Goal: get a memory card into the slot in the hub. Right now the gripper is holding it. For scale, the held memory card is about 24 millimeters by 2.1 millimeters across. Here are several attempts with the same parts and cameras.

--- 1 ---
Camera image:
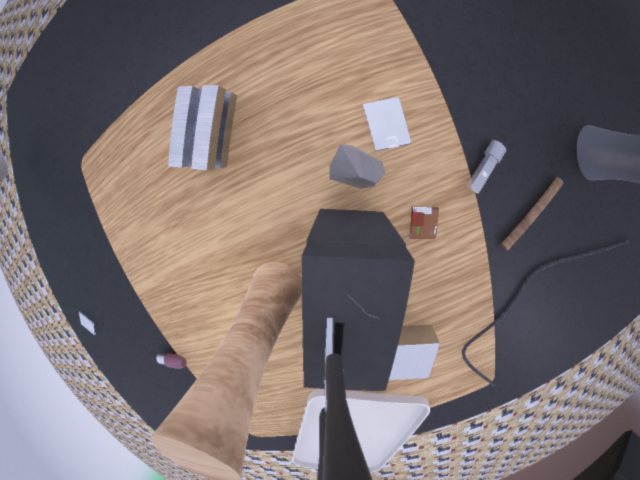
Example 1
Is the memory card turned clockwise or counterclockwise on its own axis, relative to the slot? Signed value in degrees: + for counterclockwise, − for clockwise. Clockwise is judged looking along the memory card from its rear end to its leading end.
3

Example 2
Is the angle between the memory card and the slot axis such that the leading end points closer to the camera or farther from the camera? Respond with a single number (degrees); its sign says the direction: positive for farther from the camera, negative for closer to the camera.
-3

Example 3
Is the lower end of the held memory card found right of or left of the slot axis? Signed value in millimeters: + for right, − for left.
-3

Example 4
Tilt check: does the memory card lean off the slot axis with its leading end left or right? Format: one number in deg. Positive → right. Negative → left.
-2
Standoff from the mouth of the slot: 1 mm

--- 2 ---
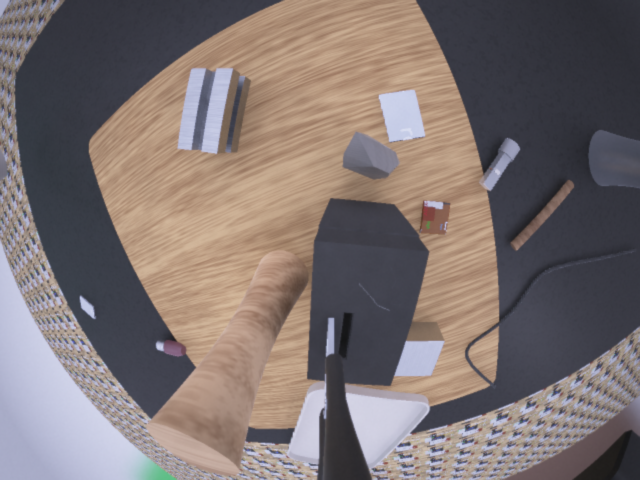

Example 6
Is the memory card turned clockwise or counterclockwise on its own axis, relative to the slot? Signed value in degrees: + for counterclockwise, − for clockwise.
1

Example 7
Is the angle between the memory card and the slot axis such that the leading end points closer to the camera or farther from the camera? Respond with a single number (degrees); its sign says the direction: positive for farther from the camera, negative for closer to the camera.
-2

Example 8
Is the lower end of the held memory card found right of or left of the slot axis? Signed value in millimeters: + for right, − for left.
-6

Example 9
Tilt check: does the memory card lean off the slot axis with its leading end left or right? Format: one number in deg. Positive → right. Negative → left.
-4
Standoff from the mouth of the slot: 1 mm

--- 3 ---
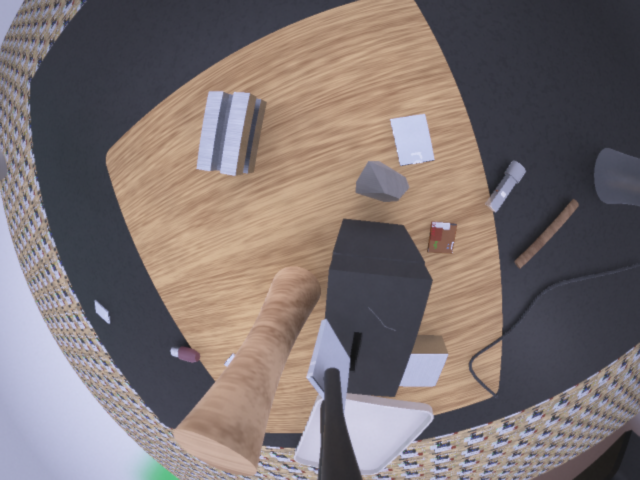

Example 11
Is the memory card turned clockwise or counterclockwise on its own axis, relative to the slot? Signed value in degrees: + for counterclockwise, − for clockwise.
30

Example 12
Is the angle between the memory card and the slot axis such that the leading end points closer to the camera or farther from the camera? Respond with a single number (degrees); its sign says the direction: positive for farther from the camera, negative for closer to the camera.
0

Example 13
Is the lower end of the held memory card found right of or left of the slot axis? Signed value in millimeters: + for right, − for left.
-8

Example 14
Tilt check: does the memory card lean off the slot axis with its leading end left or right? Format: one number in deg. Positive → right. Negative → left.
0
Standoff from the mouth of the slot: 5 mm

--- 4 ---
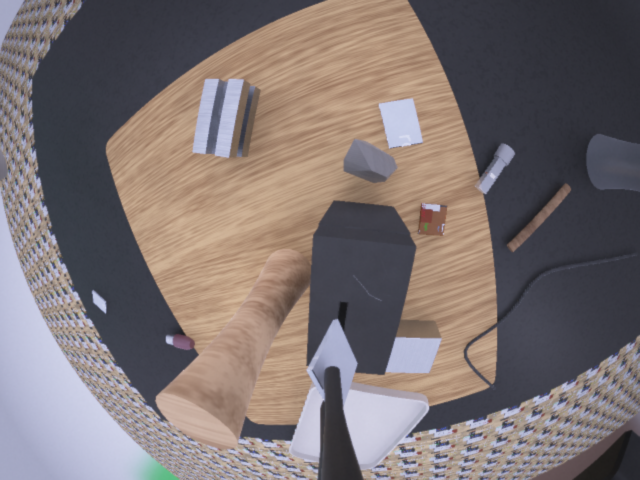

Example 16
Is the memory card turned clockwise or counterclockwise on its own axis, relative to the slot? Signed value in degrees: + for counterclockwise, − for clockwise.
28

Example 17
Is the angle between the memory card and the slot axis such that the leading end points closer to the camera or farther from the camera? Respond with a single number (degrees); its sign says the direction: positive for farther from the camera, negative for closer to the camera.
3

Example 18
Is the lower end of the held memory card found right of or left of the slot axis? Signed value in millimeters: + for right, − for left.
3

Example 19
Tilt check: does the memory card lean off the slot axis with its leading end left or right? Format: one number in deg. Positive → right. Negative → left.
9
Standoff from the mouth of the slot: 12 mm

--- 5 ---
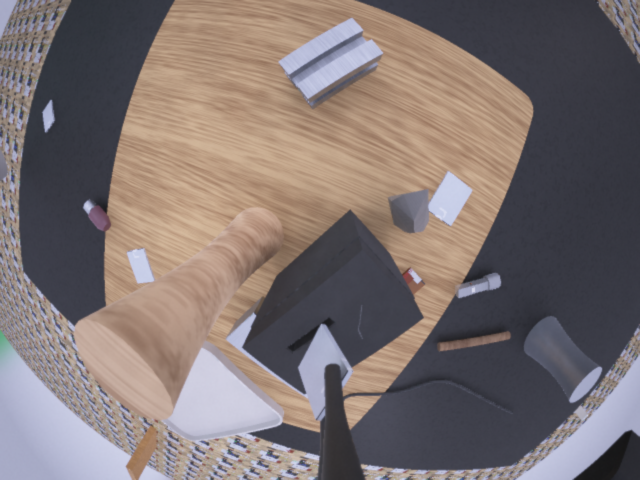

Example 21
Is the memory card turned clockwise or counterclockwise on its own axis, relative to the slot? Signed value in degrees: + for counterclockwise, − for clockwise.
20

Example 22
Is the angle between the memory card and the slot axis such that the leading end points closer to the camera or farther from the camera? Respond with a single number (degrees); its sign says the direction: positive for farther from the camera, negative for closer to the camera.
8

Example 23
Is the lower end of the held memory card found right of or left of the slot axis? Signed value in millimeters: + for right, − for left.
1

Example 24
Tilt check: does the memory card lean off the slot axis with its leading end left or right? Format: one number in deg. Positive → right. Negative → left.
-17
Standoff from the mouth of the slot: 3 mm

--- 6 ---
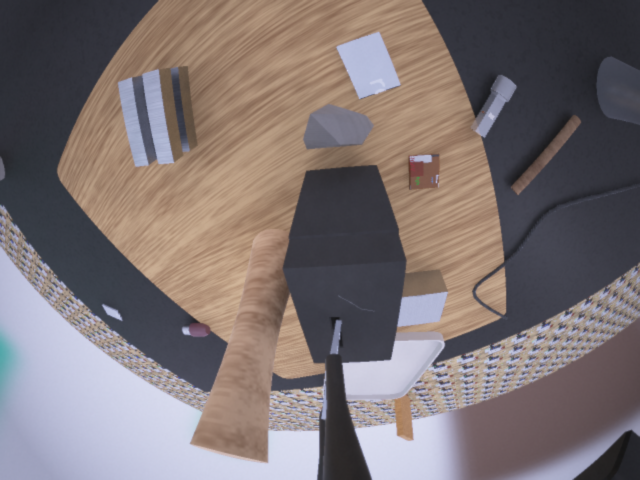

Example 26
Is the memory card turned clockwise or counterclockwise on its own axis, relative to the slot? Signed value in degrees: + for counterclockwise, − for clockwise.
-9

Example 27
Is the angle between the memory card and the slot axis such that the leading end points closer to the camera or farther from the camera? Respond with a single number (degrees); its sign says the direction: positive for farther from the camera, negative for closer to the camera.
20

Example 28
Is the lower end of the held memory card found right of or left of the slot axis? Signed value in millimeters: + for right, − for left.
0

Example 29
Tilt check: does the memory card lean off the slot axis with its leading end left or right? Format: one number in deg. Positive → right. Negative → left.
5
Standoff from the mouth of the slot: 6 mm

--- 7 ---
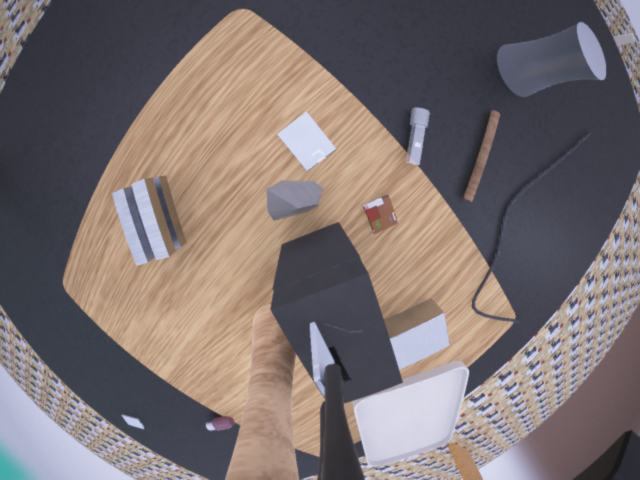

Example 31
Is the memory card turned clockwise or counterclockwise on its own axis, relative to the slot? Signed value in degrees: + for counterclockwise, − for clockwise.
0

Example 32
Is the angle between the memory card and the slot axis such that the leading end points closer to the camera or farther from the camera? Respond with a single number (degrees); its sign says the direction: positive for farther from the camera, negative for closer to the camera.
0

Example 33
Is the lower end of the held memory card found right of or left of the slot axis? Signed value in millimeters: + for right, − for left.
-6

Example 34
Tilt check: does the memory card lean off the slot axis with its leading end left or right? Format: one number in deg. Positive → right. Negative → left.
0
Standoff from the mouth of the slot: 2 mm
